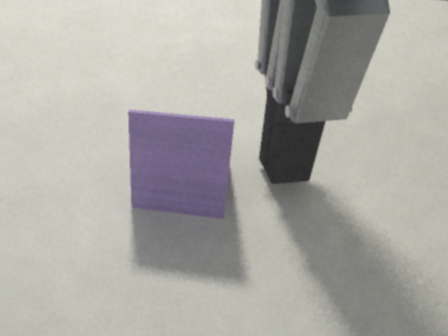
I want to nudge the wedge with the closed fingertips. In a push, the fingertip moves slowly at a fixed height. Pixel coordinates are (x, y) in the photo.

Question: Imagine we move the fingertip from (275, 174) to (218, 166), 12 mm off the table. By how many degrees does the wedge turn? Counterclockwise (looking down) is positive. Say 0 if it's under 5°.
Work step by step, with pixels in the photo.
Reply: In the photo, it goes mostly left.
The center of mass is at (182, 162). Projected to the push's height, it's at (181, 171).
The push's line passes above the center of mass.
Pushing left, above the center of mass, turns it counterclockwise.
Answer: 13
